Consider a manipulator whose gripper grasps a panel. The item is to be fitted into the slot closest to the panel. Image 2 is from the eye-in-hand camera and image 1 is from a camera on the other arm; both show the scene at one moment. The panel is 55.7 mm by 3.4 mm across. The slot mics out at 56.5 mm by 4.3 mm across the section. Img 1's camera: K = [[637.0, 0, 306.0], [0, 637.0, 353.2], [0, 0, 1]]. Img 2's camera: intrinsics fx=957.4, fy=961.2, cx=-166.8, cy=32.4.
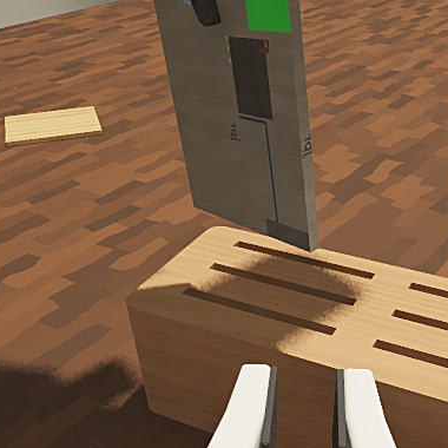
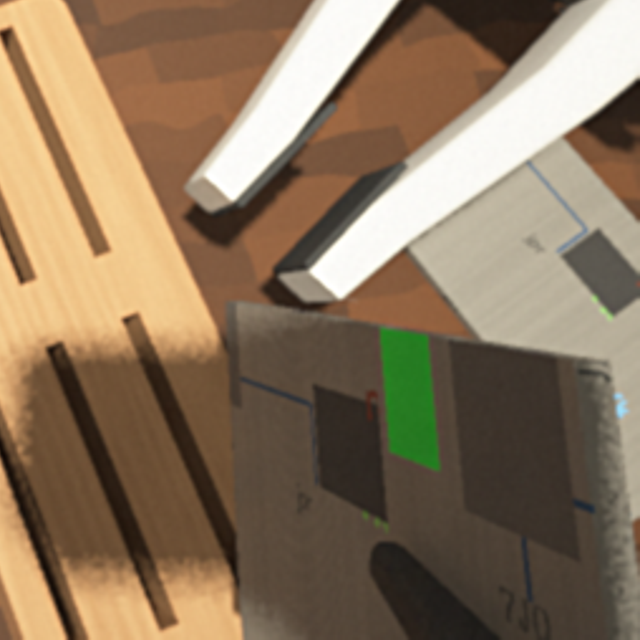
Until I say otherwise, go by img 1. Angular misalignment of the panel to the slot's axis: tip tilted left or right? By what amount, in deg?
Right, 4.2°
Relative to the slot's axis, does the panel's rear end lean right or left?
Left
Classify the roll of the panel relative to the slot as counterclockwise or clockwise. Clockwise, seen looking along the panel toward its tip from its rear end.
Clockwise
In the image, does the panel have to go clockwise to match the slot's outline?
No.
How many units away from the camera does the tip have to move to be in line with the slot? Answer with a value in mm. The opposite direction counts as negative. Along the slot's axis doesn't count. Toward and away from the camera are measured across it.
0
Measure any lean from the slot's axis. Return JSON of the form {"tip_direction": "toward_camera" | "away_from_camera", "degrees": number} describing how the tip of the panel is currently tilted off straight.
{"tip_direction": "toward_camera", "degrees": 5.2}
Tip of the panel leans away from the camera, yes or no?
No
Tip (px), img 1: (251, 226)
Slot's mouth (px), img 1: (256, 310)
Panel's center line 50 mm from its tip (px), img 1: (225, 45)
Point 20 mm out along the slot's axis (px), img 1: (252, 258)
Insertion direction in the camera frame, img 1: [0.00, 0.77, 0.64]
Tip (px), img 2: (242, 463)
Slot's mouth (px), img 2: (187, 448)
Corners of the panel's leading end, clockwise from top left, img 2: (224, 300), (243, 301), (261, 638), (241, 637)
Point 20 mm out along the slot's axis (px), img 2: (221, 457)
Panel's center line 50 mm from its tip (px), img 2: (393, 553)
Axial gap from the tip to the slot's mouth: 31 mm
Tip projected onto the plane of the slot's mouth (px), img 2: (187, 448)
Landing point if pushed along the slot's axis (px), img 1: (256, 310)
